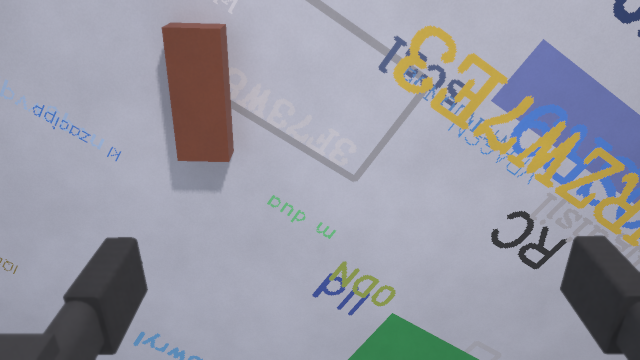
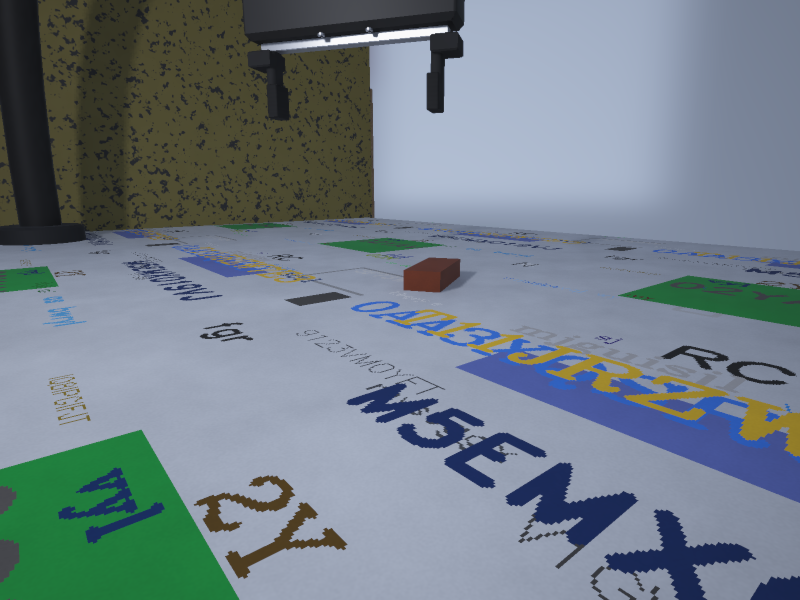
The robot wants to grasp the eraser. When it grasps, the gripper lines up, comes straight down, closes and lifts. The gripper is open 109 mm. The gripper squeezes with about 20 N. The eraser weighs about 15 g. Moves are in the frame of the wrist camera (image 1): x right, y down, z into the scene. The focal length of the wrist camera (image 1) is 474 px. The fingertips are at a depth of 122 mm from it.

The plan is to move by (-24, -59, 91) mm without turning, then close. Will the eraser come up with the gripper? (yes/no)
yes

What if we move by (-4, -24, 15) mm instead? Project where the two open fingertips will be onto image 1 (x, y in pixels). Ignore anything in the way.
(147, 174) and (524, 173)

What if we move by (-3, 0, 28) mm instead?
(168, 248) and (511, 247)

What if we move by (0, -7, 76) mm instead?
(210, 216) and (471, 215)

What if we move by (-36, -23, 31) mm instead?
(67, 176) and (402, 175)

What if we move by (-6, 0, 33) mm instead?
(163, 246) and (495, 245)
